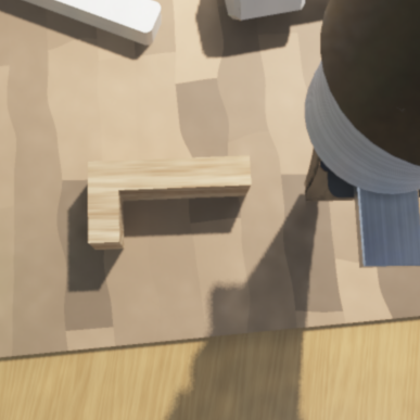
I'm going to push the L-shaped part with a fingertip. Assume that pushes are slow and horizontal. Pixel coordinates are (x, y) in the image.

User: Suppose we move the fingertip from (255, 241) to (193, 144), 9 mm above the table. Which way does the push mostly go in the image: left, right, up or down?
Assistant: up

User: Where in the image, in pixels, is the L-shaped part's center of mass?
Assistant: (154, 189)

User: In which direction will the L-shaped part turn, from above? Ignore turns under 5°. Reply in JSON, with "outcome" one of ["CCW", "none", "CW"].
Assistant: {"outcome": "CCW"}
